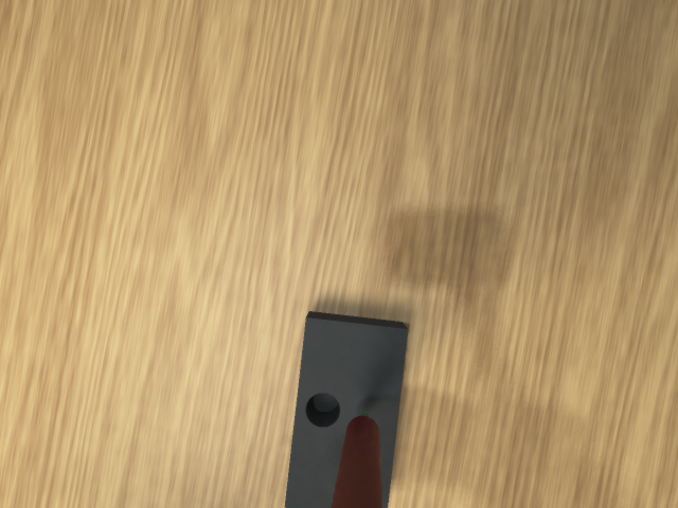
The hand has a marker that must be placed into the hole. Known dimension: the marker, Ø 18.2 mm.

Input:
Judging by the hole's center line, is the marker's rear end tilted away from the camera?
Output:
No
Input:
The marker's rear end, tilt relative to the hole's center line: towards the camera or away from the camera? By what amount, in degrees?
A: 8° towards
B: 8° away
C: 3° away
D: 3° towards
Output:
A
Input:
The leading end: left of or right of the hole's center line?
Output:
Right
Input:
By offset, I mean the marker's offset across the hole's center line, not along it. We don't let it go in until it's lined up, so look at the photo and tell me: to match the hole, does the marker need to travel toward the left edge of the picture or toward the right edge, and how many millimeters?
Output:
Toward the left edge, 26.8 mm
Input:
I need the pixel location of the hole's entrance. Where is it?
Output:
(322, 410)
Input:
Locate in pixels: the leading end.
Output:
(364, 412)
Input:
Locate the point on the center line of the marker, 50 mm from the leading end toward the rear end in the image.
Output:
(361, 446)
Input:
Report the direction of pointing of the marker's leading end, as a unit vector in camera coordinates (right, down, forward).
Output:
[0.10, 0.13, 0.99]
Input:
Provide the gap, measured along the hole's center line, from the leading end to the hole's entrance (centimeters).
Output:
0.19 cm
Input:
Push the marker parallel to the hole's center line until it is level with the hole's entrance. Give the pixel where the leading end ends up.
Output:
(364, 411)
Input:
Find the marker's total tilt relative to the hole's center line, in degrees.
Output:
10°
